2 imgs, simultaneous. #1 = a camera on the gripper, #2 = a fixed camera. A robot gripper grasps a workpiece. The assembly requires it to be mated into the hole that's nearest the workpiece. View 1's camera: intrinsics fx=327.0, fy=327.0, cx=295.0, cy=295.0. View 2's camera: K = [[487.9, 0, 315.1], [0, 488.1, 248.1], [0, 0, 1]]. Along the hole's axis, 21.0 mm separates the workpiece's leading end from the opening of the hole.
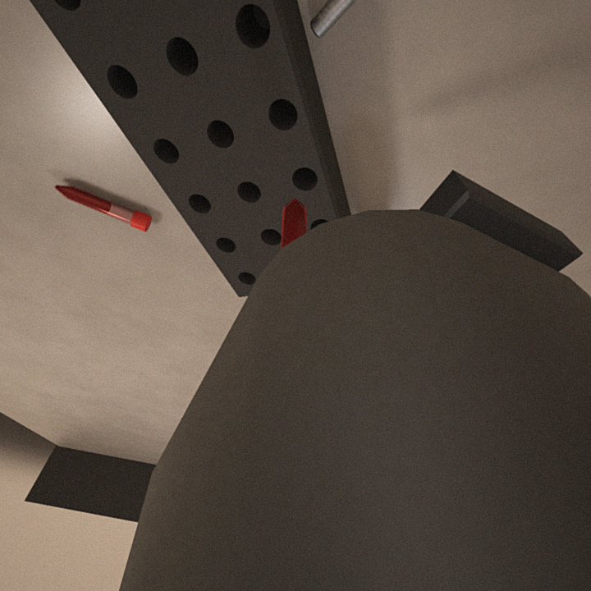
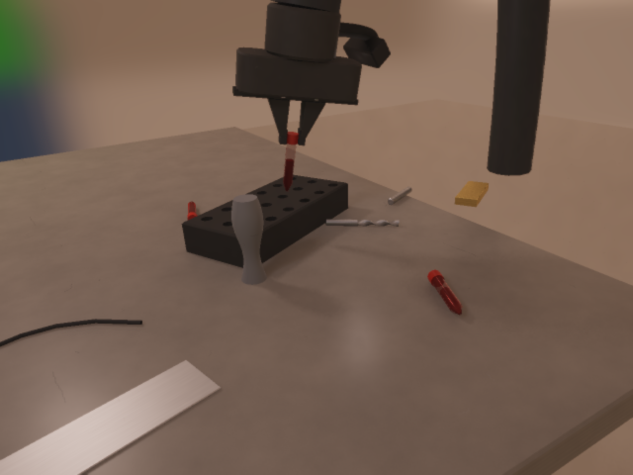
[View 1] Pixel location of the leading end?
(294, 201)
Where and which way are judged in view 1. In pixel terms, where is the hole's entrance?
(304, 179)
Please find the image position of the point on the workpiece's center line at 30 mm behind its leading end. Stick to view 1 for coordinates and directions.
(294, 237)
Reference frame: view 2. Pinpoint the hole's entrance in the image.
(288, 209)
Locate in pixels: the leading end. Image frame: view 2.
(286, 191)
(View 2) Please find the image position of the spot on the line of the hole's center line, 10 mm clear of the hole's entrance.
(288, 201)
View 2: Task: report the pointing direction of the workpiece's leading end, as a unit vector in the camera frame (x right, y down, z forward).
[-0.12, 0.87, 0.47]
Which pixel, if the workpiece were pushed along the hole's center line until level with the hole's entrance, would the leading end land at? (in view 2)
(288, 208)
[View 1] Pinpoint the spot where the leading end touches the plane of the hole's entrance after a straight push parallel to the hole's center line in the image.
(300, 177)
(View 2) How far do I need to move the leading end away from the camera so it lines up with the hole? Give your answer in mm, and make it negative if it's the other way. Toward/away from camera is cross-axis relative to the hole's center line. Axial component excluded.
-2.5
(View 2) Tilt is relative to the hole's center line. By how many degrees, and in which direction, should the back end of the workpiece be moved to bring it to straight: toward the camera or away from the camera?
4°, away from the camera
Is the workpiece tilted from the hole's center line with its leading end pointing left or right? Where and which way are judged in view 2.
left
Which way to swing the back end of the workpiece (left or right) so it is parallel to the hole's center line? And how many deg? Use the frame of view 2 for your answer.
left, 9°
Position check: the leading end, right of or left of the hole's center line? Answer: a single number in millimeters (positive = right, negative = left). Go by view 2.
-0.6
